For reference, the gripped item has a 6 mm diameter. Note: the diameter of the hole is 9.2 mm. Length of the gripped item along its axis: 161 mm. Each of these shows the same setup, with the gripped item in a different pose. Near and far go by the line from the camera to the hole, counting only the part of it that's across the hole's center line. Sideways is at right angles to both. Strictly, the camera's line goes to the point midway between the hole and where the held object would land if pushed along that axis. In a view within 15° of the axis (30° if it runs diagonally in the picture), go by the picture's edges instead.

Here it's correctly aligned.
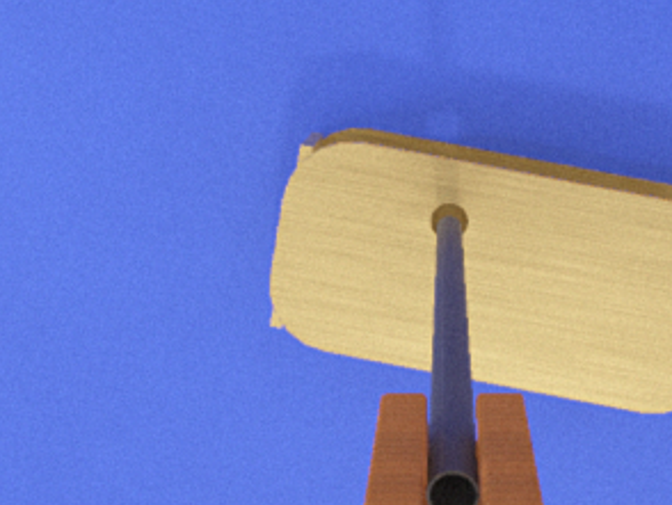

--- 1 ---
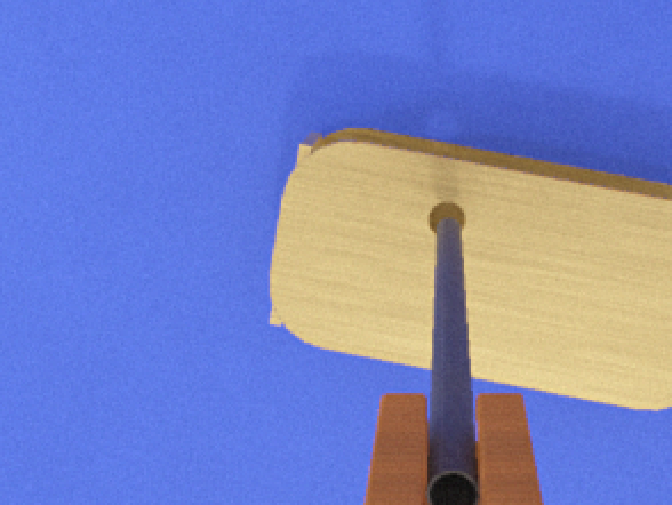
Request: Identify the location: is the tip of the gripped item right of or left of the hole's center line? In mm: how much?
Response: right, 0.4 mm

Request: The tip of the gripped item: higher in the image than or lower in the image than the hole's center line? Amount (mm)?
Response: lower, 0.2 mm

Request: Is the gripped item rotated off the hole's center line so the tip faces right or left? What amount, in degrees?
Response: 0°
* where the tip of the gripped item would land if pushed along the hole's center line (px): (448, 221)

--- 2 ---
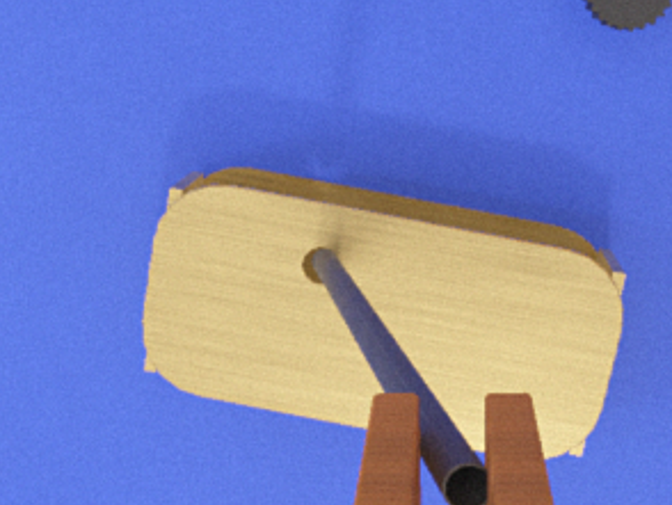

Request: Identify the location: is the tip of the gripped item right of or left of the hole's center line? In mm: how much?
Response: right, 0.9 mm

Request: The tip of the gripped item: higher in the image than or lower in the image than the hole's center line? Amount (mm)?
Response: higher, 1.4 mm

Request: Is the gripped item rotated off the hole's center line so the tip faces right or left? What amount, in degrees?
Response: left, 11°
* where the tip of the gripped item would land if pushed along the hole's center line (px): (324, 260)

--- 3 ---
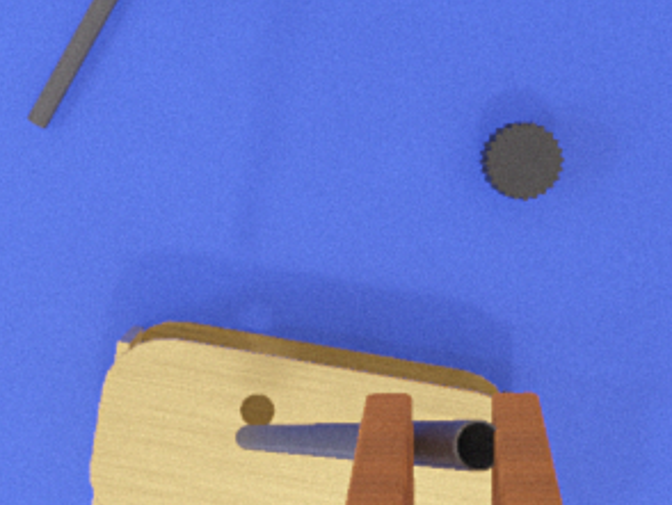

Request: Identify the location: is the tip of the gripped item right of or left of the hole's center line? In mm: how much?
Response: left, 0.9 mm

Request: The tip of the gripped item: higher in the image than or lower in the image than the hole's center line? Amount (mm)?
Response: higher, 0.5 mm

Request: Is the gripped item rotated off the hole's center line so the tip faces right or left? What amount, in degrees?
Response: left, 12°
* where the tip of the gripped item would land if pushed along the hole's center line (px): (253, 409)

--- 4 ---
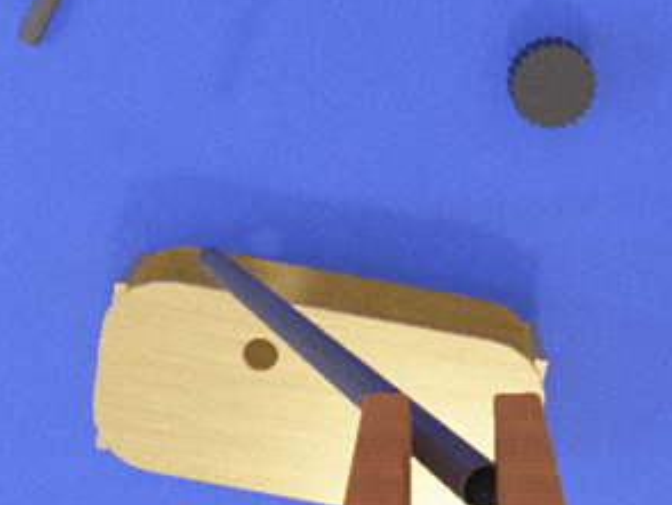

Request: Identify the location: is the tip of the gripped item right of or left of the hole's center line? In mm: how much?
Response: left, 20.1 mm

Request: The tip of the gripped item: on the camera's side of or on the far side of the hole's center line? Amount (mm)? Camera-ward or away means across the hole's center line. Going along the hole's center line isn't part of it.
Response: camera's side, 23.6 mm

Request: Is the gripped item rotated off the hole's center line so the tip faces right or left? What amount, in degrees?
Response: left, 16°
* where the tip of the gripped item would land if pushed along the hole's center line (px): (220, 241)

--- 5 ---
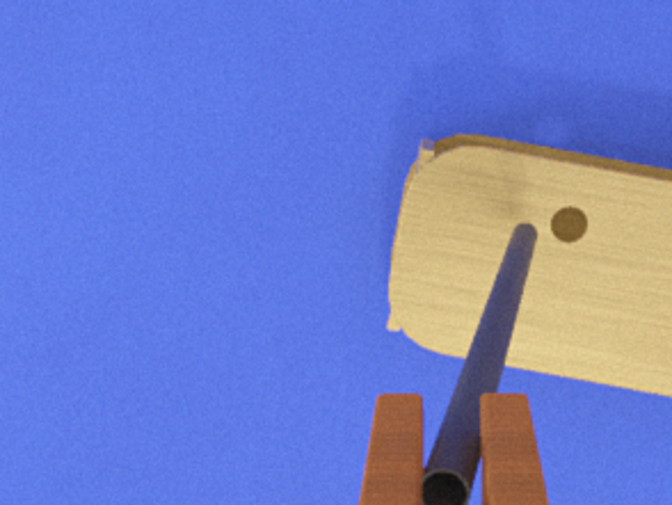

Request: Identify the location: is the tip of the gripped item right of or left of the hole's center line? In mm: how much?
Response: left, 12.2 mm

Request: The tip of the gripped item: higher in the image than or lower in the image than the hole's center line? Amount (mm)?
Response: higher, 0.2 mm

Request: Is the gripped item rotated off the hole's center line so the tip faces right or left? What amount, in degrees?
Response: right, 8°
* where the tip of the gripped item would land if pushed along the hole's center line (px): (519, 223)
